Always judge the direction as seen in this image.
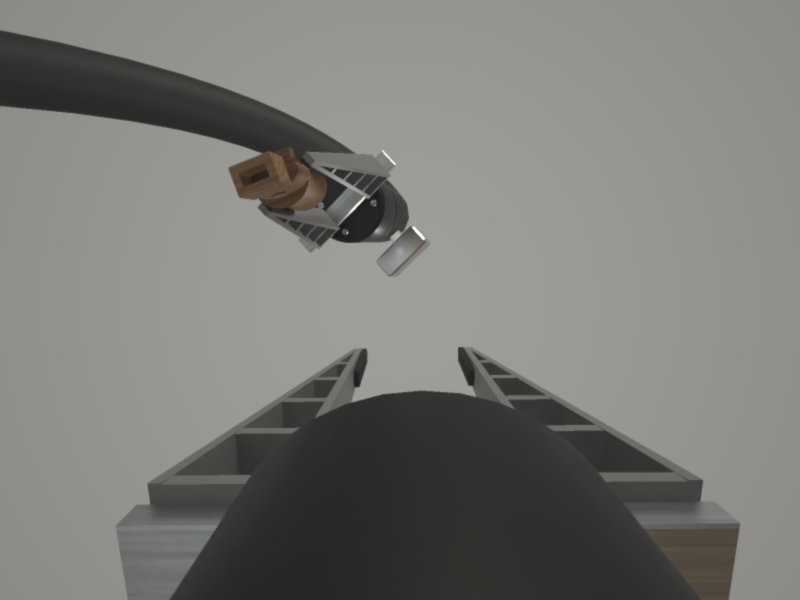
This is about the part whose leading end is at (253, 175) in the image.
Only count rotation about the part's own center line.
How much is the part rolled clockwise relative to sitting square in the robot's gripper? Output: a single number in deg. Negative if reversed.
26
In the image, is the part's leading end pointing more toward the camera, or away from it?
Toward
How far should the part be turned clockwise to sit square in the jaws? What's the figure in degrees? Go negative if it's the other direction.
-26
